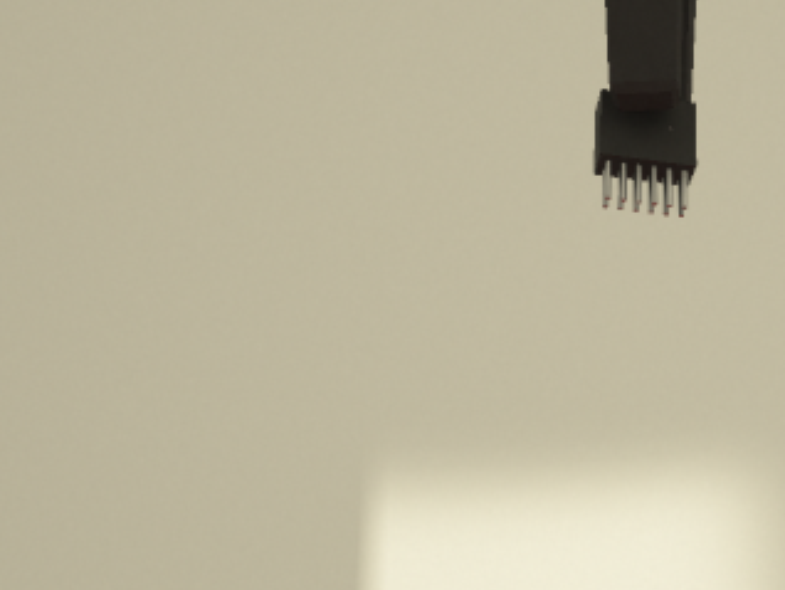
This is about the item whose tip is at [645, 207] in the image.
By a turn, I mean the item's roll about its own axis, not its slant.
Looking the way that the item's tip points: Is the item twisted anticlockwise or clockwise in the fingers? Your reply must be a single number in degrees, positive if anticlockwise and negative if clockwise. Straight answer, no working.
18.2

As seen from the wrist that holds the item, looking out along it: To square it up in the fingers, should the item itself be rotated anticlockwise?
no

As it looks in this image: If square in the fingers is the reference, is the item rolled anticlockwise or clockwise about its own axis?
clockwise

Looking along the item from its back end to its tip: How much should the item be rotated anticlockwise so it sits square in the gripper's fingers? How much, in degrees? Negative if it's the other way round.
-18.2
